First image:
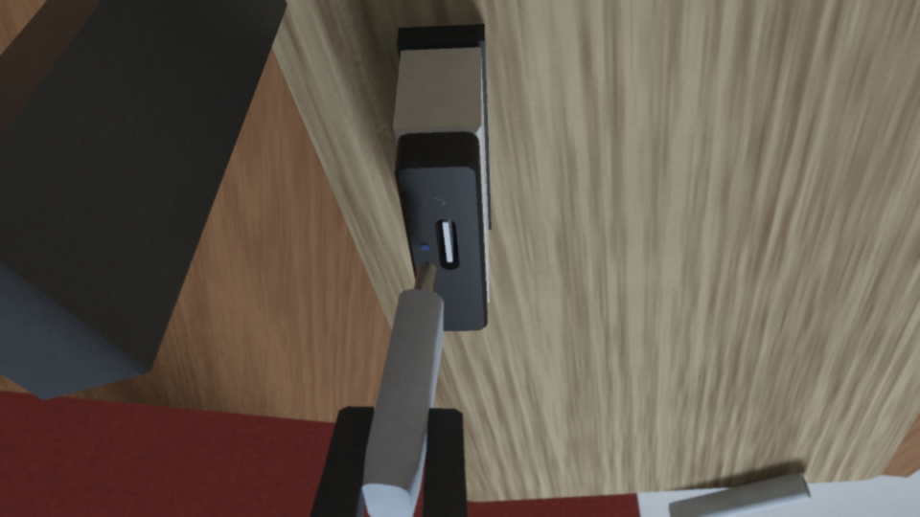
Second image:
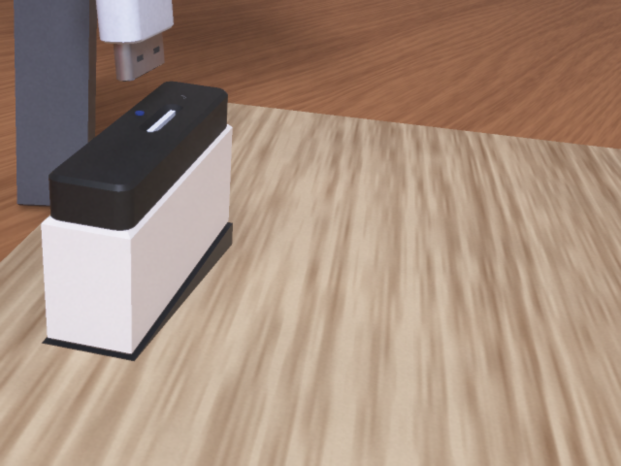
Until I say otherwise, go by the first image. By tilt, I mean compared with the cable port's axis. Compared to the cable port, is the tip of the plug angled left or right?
Right.
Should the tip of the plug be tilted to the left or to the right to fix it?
The tip should be tilted to the left.
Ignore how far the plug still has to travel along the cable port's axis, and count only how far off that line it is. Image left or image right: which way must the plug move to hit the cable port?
Image right
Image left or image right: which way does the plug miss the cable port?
Image left
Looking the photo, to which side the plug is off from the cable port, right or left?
Left
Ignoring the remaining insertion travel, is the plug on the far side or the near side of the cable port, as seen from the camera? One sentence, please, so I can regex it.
It is on the far side.
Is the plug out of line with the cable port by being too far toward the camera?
No
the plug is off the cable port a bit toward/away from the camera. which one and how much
away, 2 mm
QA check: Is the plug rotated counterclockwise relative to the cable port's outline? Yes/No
No
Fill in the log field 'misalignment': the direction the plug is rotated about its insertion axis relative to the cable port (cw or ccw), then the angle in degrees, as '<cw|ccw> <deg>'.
cw 4
